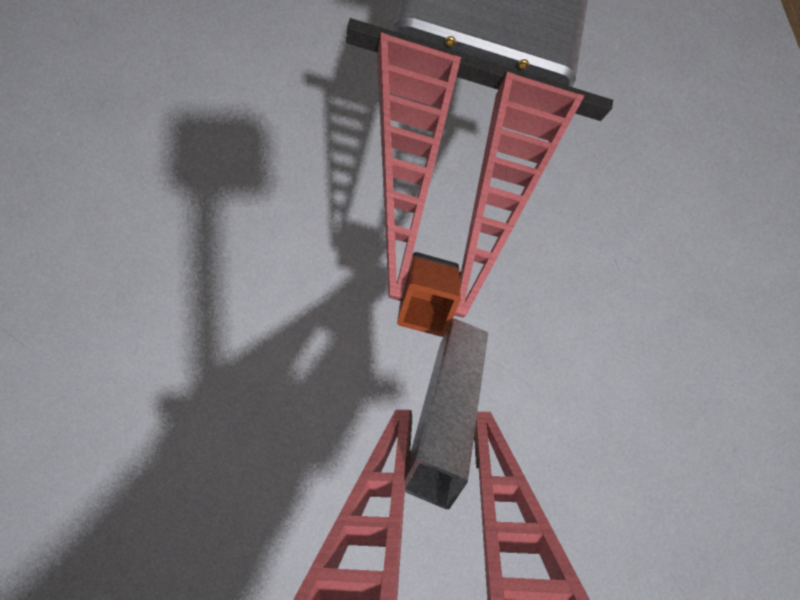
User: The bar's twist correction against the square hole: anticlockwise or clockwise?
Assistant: The twist correction is anticlockwise.
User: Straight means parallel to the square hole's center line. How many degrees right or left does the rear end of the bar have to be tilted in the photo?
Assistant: 9° right.
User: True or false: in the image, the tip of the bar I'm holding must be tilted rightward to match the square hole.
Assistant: False
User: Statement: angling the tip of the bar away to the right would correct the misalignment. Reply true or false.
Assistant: false
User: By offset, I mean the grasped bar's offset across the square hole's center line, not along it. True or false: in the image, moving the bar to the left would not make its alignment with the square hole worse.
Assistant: True
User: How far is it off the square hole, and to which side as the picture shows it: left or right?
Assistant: 13.5 mm to the right
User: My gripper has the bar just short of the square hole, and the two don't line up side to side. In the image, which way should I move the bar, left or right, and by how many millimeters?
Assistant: Left, 13.5 mm
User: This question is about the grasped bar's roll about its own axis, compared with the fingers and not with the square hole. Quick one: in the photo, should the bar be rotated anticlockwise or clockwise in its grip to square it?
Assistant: It should be rotated anticlockwise in its grip.
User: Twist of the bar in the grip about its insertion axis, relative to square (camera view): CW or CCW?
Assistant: CW
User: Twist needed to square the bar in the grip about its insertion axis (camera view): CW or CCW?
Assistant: CCW
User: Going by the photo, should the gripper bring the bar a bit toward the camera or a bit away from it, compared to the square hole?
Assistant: A bit toward the camera, 12.1 mm.
